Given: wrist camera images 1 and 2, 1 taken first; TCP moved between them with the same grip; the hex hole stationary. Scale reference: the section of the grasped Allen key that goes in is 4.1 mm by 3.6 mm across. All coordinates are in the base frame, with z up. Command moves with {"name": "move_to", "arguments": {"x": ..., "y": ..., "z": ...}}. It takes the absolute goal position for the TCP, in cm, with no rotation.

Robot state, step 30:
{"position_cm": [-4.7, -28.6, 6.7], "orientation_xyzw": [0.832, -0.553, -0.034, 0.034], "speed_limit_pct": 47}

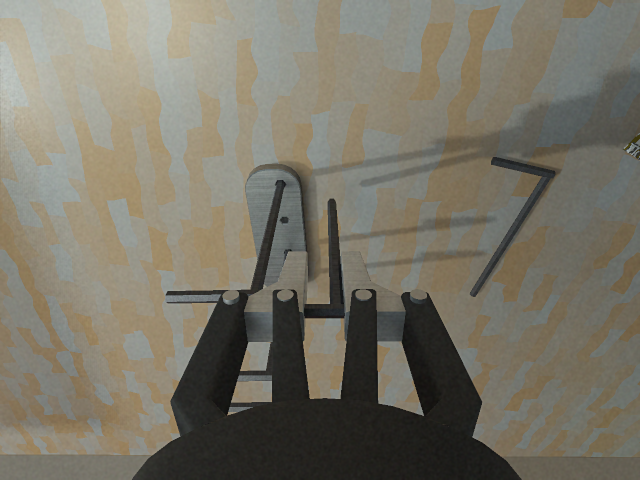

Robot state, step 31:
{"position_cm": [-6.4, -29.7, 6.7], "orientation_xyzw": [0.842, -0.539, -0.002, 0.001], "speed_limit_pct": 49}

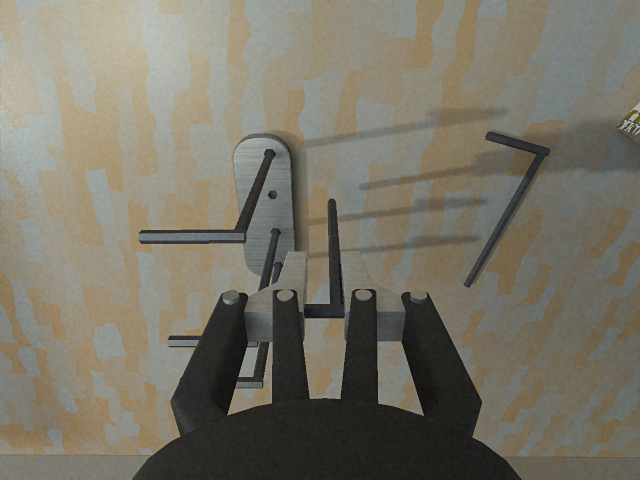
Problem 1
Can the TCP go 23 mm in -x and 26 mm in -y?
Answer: {"name": "move_to", "arguments": {"x": -8.7, "y": -32.3, "z": 6.7}}
